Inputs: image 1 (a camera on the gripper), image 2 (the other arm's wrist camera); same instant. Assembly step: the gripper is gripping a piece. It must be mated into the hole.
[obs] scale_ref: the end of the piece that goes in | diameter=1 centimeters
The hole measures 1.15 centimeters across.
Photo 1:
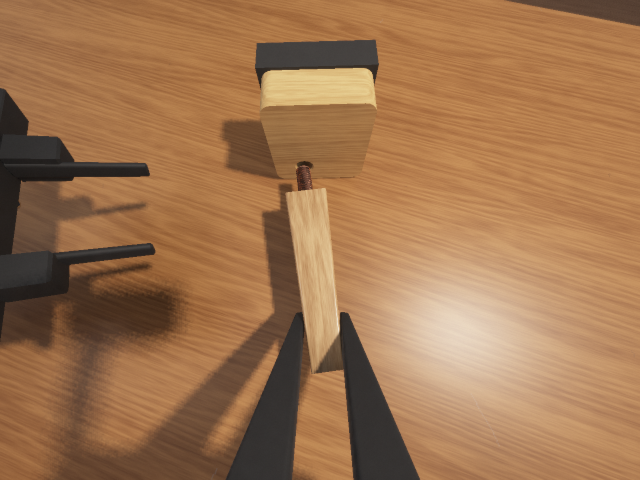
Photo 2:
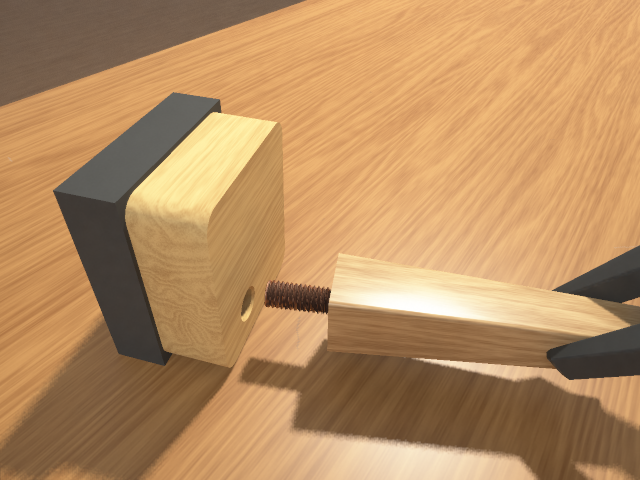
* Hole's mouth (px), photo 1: (304, 166)
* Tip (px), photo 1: (303, 169)
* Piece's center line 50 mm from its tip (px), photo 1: (311, 238)
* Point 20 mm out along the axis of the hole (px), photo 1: (304, 191)
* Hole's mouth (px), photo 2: (248, 303)
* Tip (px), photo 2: (267, 293)
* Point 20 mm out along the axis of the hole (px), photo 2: (300, 315)
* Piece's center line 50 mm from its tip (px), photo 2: (410, 311)
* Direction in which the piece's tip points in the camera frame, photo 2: [-0.99, -0.11, 0.11]
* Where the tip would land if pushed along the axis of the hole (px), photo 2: (245, 288)
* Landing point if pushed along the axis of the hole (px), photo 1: (302, 159)

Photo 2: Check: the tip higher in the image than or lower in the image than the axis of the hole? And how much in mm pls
Higher, 5.1 mm

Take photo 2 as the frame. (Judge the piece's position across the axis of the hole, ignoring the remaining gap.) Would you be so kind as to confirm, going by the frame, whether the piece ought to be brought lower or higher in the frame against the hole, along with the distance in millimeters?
Lower, 5.1 mm

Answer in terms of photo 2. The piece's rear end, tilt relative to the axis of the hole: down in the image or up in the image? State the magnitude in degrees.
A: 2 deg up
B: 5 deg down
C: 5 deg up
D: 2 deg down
C

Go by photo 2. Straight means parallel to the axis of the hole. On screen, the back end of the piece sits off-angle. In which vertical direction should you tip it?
Down

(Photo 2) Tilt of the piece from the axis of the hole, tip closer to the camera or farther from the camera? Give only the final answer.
Closer

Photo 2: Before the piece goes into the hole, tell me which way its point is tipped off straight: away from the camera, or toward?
Toward

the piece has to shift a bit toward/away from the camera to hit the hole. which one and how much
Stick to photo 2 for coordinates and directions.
away, 7.0 mm

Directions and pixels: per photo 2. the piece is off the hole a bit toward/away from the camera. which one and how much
toward, 7.0 mm
